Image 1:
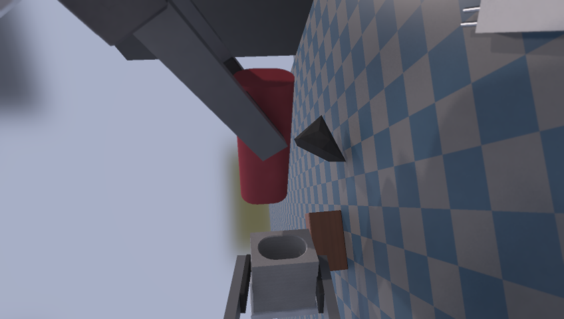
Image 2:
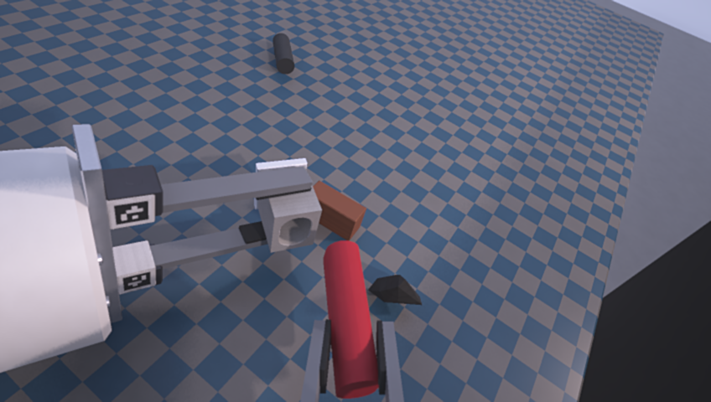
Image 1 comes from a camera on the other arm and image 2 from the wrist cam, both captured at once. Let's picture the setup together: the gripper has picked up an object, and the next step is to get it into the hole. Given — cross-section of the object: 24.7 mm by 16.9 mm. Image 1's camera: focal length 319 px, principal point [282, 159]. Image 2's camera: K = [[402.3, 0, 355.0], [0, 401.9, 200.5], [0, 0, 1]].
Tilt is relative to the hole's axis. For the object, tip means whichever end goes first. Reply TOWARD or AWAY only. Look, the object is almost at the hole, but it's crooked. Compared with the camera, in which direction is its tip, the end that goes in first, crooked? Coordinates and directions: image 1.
AWAY

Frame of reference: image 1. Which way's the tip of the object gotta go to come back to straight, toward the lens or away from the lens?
Toward

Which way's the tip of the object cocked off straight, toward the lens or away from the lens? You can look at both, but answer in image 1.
Away

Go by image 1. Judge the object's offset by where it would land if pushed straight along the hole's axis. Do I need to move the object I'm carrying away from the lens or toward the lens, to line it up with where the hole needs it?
I need to move it toward the lens.

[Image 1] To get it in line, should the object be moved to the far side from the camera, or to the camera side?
To the camera side, 15.7 mm.

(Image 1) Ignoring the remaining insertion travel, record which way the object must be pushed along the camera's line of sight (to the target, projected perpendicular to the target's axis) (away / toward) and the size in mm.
Toward, 15.7 mm

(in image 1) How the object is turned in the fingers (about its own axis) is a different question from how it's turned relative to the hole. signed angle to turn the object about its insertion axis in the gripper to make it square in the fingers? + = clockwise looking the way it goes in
-13°

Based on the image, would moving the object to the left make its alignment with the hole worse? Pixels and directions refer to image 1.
Yes

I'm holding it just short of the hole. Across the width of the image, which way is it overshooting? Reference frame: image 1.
To the left.

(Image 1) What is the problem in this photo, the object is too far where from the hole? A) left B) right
A
